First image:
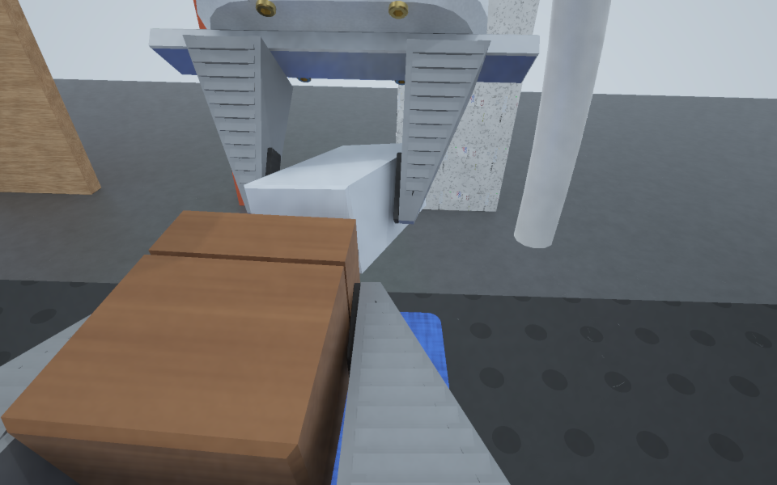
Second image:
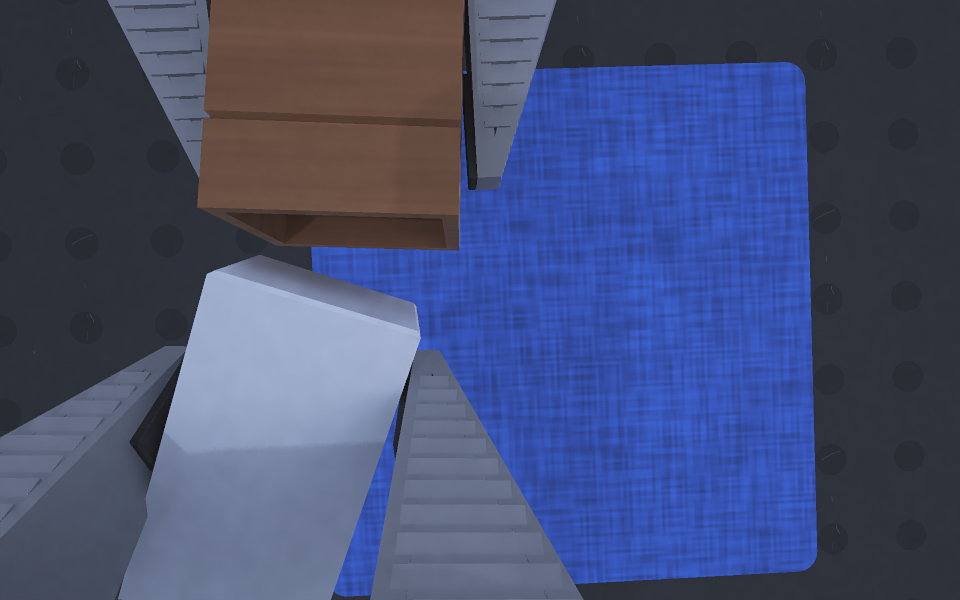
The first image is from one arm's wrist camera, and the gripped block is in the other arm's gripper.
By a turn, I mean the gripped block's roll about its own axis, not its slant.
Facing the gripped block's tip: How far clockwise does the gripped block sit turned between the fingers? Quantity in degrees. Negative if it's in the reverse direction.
-8
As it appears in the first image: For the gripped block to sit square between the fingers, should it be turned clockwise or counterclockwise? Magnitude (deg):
8° clockwise
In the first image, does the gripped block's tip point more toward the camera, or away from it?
Toward
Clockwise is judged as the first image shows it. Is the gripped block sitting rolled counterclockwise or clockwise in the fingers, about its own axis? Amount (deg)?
8° counterclockwise
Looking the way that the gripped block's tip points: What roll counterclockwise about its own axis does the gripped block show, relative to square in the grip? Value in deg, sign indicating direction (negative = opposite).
-8
